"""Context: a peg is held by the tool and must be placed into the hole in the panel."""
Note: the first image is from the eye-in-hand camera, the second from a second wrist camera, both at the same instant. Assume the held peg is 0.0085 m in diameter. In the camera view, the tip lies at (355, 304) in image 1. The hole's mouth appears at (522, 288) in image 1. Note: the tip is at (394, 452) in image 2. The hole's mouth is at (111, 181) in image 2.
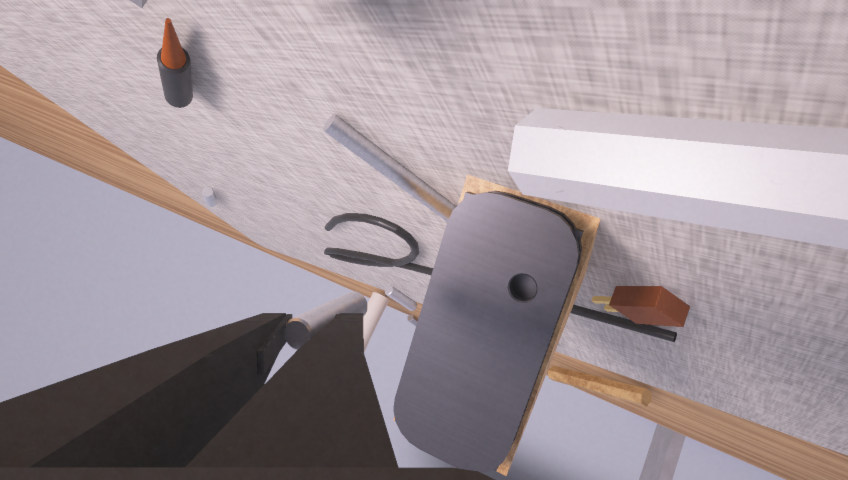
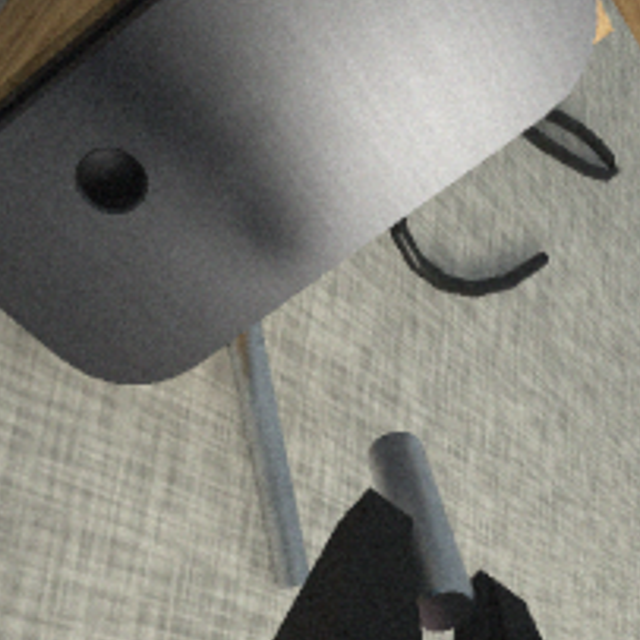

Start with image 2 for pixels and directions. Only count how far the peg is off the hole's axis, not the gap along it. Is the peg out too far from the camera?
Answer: Yes

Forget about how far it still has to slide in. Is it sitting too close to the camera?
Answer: No

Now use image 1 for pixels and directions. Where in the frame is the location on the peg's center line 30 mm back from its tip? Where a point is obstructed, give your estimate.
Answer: (301, 332)

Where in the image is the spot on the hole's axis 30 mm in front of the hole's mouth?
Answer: (500, 310)

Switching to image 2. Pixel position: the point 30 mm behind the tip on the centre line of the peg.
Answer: (441, 600)

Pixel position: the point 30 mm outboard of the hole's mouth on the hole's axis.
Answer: (118, 291)

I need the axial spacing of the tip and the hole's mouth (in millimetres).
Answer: 36.1 mm

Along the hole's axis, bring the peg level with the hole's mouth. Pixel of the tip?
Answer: (349, 318)

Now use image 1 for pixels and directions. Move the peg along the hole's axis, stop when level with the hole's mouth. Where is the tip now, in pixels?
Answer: (403, 280)

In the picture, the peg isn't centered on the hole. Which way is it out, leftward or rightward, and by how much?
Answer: Leftward, 42.9 mm

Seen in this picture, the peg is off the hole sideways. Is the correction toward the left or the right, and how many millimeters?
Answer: Toward the right, 42.9 mm

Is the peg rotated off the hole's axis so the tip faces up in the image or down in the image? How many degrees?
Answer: 0°
